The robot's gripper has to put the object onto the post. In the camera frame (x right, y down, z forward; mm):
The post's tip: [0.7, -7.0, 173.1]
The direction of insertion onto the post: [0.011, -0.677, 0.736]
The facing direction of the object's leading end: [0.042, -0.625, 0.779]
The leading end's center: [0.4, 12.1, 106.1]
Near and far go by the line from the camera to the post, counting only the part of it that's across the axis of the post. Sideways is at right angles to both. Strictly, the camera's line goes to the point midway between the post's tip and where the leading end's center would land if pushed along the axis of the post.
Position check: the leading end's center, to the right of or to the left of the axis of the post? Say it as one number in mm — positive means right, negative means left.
0
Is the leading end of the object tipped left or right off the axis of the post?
Right
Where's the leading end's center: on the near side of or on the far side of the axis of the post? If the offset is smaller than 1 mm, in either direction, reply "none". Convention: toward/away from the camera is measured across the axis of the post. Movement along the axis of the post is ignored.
Near side
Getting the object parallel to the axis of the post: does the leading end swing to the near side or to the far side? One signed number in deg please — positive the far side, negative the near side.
-4
